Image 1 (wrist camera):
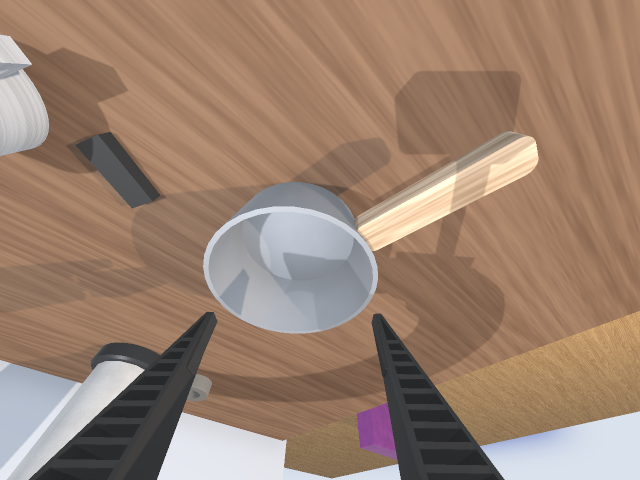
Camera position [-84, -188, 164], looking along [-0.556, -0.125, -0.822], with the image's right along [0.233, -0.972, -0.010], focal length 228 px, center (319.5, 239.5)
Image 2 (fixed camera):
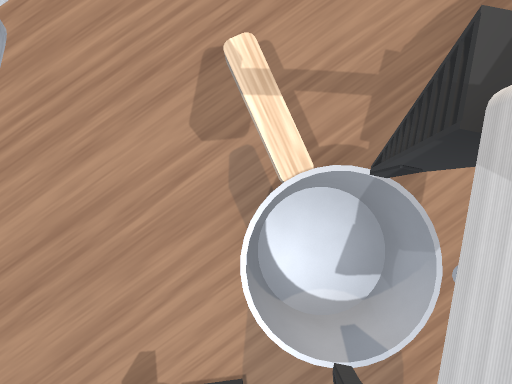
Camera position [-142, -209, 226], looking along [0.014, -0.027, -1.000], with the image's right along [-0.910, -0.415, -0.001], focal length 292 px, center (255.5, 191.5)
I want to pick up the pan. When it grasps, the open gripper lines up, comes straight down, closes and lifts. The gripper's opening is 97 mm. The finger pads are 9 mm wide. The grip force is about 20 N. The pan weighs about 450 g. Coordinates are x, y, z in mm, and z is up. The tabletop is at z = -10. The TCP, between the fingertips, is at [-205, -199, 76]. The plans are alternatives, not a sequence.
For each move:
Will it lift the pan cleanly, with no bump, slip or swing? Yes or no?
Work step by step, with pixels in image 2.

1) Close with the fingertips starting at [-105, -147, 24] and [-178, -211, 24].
Open fingertips: [171, 260] and [306, 220]
Their height above the table: 34 mm
Way in: clear.
The fingers overlap it by 24 mm from their tips.
Width at the pads: 12 mm
Once gripped, the pads press on it about 25° from head-on.
Weight: about 450 g
Center of mass: [323, 246], 55 mm horizontally from the middle of where it's gripped
That's more twist than the pads can resist.
Answer: No

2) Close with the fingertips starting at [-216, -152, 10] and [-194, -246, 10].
Open fingertips: [316, 313] and [341, 184]
Their height above the table: 20 mm
Way in: a finger hits the pan at [352, 172].
Answer: No

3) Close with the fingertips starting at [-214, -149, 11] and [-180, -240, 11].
Open fingertips: [313, 316] and [321, 184]
Their height above the table: 21 mm
Way in: a finger hits the pan at [327, 171].
Answer: No

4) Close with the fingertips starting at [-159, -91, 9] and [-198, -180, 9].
Open fingertips: [211, 357] and [309, 268]
Their height above the table: 19 mm
Way in: clear.
The fingers overlap it by 39 mm from their tips.
Width at the pads: 7 mm
Once gripped, the pads press on it about 5° from head-on.
Weight: about 450 g
Center of mass: [323, 246], 59 mm horizontally from the middle of where it's gripped
The pads can hold that.
Answer: Yes

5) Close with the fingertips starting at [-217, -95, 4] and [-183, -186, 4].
Open fingertips: [285, 381] and [293, 251]
Their height above the table: 14 mm
Way in: clear.
The fingers overlap it by 44 mm from their tips.
Width at the pads: 14 mm
Once gripped, the pads press on it about 15° from head-on.
Weight: about 450 g
Center of mass: [323, 246], 61 mm horizontally from the middle of where it's gripped
That's more twist than the pads can resist.
Answer: No

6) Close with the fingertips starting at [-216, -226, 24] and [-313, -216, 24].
Open fingertips: [365, 223] and [488, 295]
Their height above the table: 34 mm
Way in: clear.
The fingers overlap it by 24 mm from their tips.
Width at the pads: 13 mm
Once gripped, the pads press on it about 25° from head-on.
Weight: about 450 g
Center of mass: [323, 246], 60 mm horizontally from the middle of where it's gripped
That's more twist than the pads can resist.
Answer: No
